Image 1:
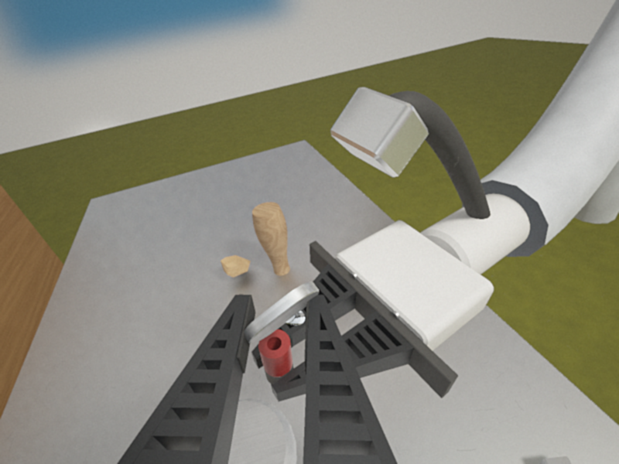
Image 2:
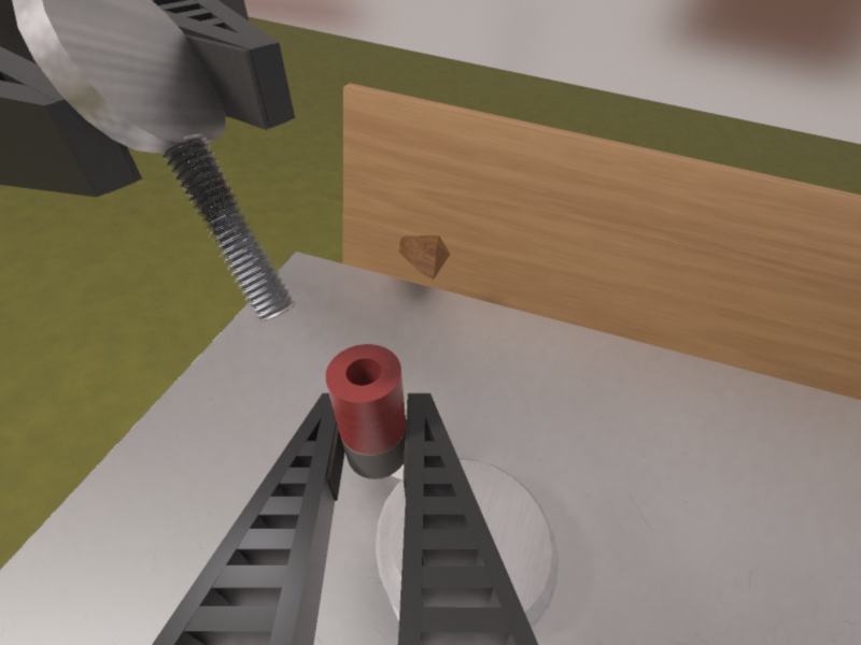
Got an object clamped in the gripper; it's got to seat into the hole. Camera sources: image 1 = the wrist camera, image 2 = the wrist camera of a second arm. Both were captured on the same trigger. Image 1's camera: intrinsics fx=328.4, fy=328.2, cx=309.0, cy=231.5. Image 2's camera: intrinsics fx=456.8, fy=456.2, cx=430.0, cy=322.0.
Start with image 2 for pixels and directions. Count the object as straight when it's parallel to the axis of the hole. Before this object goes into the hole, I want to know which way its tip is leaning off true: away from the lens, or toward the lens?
Toward the lens
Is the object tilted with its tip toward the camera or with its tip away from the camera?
It's tilted 28° with its tip toward the camera.
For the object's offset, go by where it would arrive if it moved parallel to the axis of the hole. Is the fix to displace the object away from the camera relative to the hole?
Yes
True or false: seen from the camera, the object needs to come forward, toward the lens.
False
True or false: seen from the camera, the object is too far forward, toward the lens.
True
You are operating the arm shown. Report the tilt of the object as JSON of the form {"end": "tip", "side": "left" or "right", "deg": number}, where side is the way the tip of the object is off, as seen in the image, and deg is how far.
{"end": "tip", "side": "right", "deg": 13}
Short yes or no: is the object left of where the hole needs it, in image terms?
Yes
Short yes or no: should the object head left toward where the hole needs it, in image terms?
No
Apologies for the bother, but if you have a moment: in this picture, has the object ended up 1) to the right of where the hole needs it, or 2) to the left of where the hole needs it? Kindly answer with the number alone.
2
